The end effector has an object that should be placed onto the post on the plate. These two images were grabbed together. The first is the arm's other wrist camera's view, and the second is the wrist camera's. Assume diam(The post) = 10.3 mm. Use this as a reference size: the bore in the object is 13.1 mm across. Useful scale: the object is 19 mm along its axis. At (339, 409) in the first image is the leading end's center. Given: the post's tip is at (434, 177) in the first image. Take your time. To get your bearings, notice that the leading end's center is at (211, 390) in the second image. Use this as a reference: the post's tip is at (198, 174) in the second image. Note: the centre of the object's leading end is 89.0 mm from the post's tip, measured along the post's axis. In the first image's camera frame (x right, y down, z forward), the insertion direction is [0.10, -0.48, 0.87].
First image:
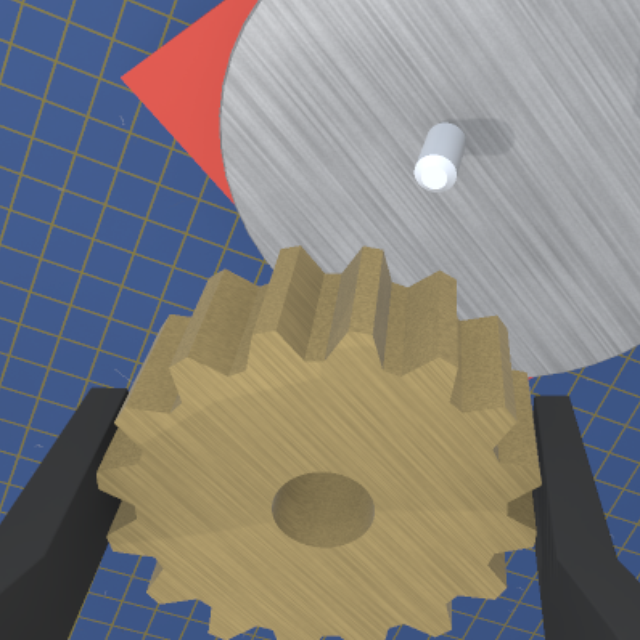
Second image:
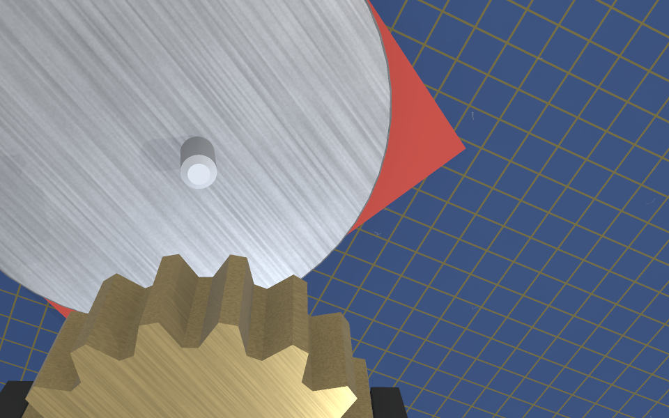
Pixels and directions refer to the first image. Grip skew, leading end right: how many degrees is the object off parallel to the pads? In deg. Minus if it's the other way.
0
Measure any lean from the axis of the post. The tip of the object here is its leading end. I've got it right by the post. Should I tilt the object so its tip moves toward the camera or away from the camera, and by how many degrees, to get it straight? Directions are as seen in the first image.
Tip toward the camera, 6°
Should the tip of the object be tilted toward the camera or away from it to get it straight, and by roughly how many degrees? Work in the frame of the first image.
Toward the camera, 6°
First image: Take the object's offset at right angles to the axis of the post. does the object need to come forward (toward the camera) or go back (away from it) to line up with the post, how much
back, 9.1 mm
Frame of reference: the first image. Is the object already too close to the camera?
Yes
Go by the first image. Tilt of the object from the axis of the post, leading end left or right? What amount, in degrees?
left, 7 degrees
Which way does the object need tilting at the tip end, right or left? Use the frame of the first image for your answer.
Right
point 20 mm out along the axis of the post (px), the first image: (419, 221)
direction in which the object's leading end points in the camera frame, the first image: [-0.04, -0.43, 0.90]
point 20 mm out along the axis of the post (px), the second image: (200, 200)
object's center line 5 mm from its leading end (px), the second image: (208, 409)
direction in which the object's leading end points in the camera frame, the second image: [-0.04, -0.43, 0.90]
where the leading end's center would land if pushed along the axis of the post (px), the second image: (199, 205)
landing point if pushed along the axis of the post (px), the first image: (434, 142)
